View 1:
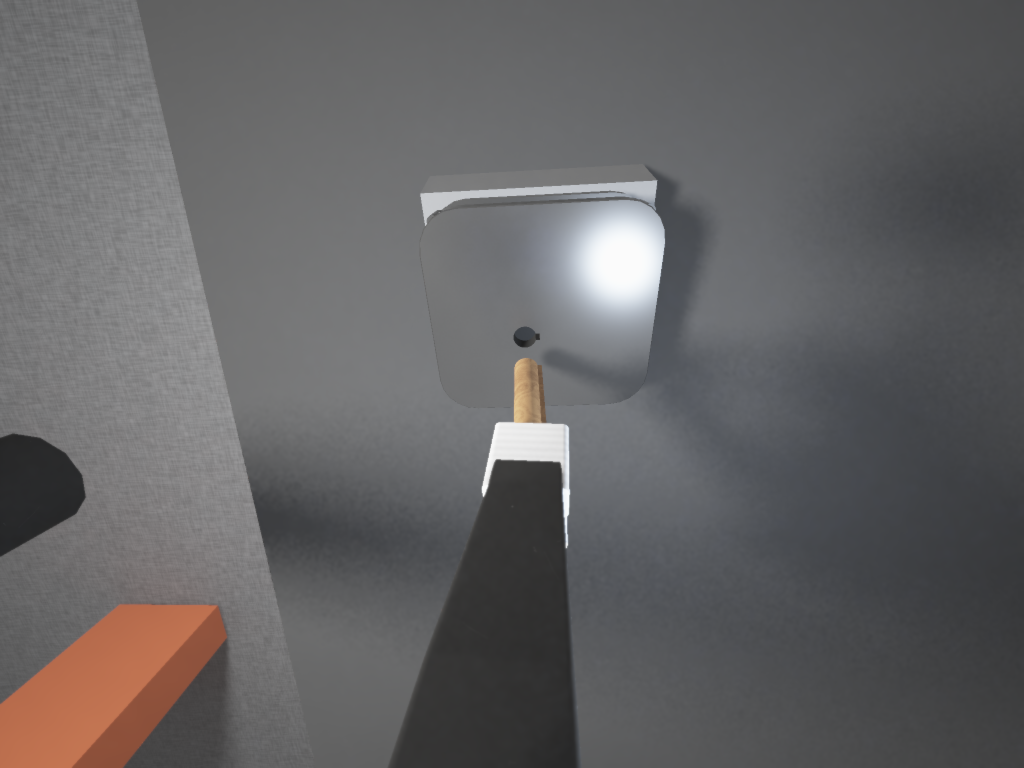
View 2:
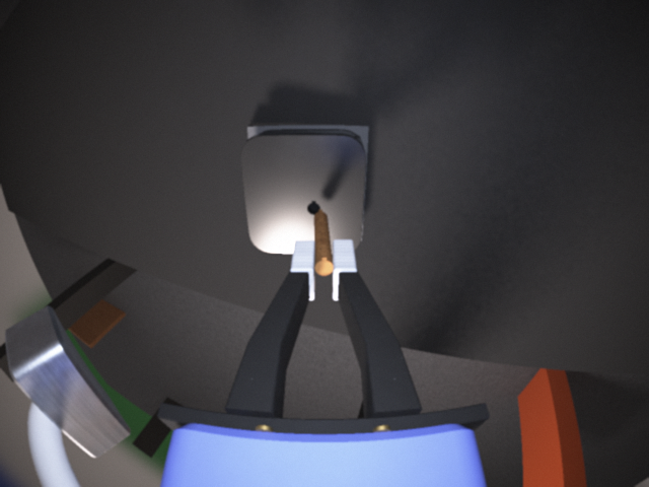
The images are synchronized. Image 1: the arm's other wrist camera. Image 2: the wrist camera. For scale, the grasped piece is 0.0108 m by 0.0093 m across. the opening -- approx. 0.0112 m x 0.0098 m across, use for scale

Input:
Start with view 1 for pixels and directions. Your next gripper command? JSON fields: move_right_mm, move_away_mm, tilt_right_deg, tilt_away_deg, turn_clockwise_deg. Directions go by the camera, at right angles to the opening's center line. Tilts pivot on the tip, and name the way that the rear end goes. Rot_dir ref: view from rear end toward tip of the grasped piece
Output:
{"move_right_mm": -0.3, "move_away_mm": -6.3, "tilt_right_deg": 0, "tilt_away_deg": -6, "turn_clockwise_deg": 0}
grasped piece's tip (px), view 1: [526, 367]
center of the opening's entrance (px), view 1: [524, 337]
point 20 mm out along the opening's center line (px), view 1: [525, 358]
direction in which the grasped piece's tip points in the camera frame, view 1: [0.01, -0.60, 0.80]
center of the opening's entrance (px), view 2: [313, 208]
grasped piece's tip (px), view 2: [320, 217]
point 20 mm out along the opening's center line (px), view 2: [310, 220]
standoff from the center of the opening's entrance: 16 mm
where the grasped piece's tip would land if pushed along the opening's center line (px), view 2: [322, 208]
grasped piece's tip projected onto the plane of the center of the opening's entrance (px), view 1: [525, 350]
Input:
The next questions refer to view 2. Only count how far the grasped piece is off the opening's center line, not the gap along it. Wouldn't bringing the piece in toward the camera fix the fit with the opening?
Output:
No
